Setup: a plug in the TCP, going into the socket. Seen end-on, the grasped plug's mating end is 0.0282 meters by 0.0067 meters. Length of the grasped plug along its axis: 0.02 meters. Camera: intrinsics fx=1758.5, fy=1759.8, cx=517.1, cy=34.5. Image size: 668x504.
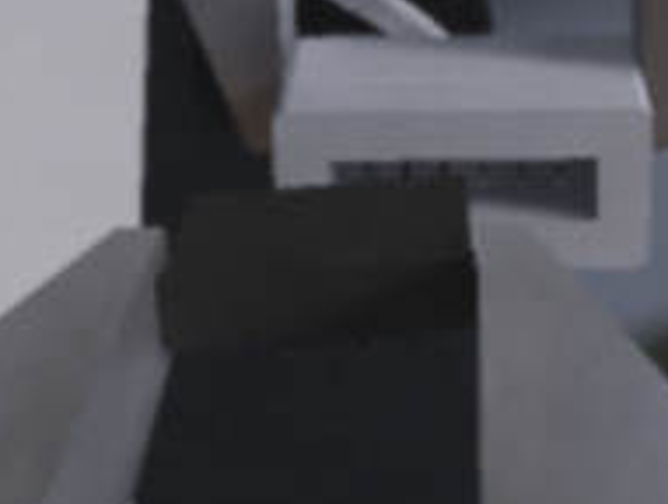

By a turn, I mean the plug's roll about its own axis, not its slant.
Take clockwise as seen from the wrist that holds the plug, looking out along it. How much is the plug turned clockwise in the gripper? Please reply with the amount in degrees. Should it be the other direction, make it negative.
-4

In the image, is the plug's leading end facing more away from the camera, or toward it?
Away

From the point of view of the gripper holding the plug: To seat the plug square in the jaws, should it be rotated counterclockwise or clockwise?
Clockwise

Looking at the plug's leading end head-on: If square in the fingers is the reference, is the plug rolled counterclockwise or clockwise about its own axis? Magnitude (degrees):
4° clockwise
